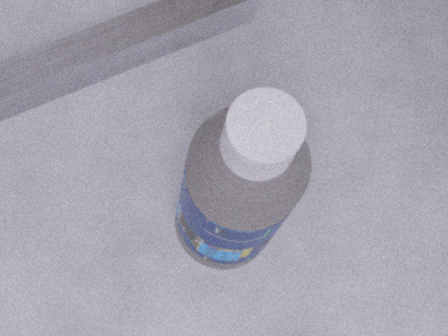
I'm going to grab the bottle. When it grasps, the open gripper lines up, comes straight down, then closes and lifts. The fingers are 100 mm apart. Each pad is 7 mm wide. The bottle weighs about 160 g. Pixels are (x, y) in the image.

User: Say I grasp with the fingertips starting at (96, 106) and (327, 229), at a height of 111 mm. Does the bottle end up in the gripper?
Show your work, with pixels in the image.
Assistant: Way in: clear.
The fingers overlap it by 29 mm from their tips.
They meet a corner or a slope.
That's too steep for friction to hold.
Answer: No
